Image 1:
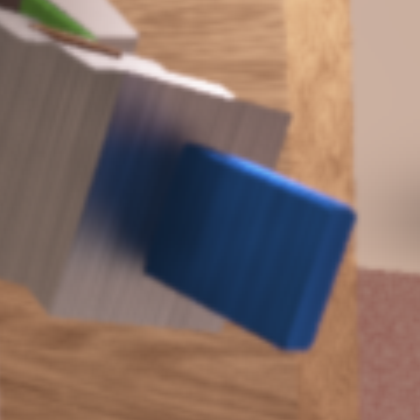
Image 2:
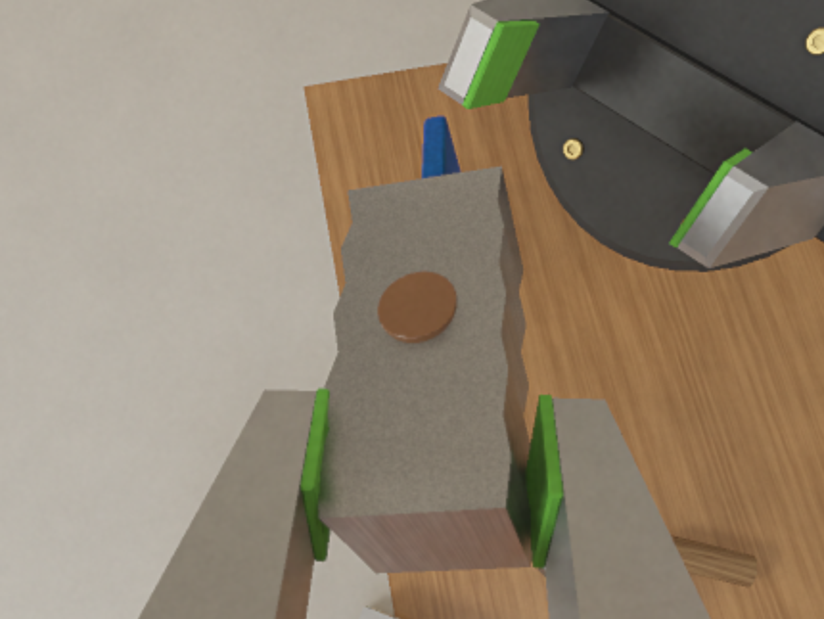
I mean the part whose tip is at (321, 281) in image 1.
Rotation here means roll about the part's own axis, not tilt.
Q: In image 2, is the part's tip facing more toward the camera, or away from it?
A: away

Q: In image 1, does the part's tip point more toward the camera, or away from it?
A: toward

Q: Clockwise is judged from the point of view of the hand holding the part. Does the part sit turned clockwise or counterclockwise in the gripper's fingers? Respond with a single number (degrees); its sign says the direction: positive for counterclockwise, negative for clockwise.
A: 14
